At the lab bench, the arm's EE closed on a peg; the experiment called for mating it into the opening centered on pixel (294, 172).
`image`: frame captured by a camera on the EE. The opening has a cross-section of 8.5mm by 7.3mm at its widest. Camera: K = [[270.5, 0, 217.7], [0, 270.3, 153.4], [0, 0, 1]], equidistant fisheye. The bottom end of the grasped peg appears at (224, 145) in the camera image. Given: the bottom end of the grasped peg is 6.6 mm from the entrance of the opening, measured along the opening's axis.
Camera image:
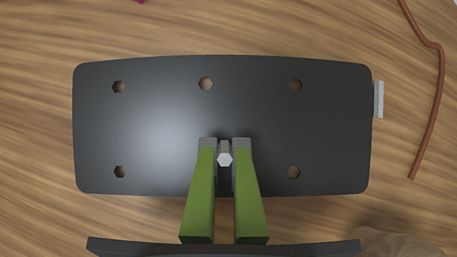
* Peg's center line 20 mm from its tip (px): (224, 156)
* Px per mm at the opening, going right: 1.6
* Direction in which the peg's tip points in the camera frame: [0.01, -0.29, 0.96]
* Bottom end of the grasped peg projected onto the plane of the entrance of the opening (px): (224, 144)
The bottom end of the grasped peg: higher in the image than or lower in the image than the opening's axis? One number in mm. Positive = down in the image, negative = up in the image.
-16.3
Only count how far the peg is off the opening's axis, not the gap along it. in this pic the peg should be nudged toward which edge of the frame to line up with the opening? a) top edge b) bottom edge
b
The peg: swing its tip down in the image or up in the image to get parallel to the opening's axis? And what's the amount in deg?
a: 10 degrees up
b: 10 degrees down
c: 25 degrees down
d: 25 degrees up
b
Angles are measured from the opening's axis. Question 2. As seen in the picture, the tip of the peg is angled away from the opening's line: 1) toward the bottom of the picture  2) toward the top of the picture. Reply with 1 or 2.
2
